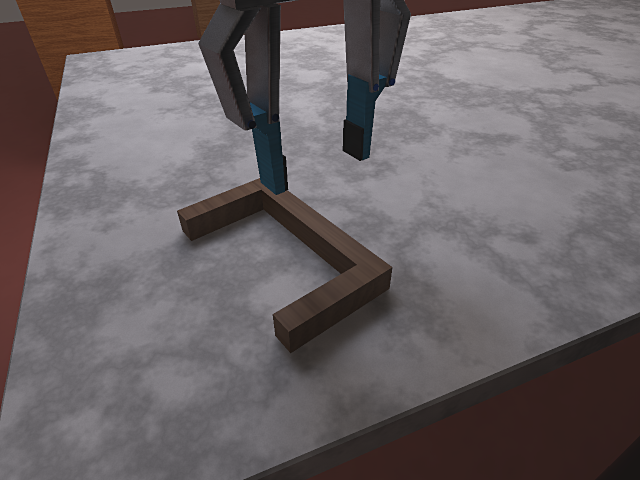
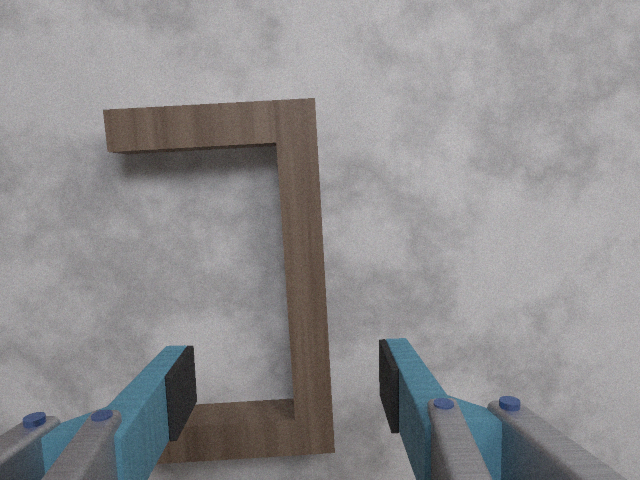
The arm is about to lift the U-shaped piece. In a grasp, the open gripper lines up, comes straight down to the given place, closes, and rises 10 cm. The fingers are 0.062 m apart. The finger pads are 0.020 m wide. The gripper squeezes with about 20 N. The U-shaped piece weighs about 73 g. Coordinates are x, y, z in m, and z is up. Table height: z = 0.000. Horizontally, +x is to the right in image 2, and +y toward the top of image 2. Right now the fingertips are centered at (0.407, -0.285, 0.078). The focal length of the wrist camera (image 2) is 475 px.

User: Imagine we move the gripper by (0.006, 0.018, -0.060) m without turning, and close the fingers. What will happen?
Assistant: It's held firmly, and lifts cleanly.

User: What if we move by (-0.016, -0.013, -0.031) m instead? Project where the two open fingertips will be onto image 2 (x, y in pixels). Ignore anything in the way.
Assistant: (175, 372) and (328, 367)

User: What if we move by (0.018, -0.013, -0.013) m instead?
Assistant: (253, 391) and (420, 385)

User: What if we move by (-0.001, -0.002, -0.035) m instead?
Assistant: (214, 344) and (364, 339)

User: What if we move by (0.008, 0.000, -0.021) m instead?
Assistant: (230, 350) and (392, 345)

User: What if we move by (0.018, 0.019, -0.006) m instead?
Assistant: (251, 313) and (429, 307)

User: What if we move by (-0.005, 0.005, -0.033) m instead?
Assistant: (202, 328) and (355, 323)
